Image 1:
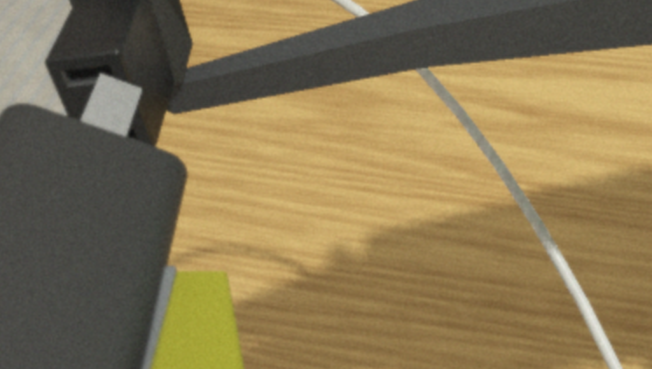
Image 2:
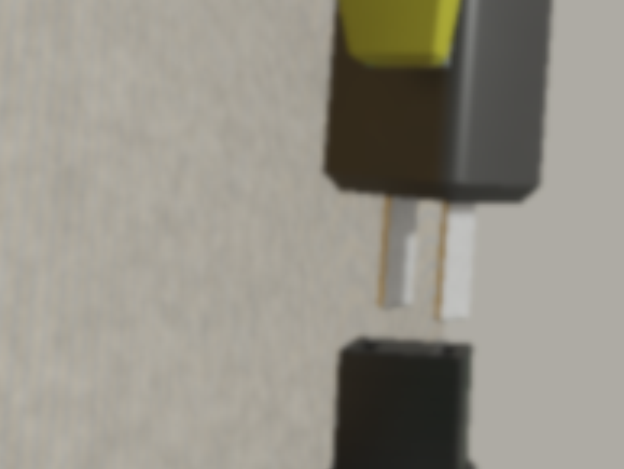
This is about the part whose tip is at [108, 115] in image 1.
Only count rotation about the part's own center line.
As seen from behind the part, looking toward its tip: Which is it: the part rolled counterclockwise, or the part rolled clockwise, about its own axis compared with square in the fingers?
clockwise

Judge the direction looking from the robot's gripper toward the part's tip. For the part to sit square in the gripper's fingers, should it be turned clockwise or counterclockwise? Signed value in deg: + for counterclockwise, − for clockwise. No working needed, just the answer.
25
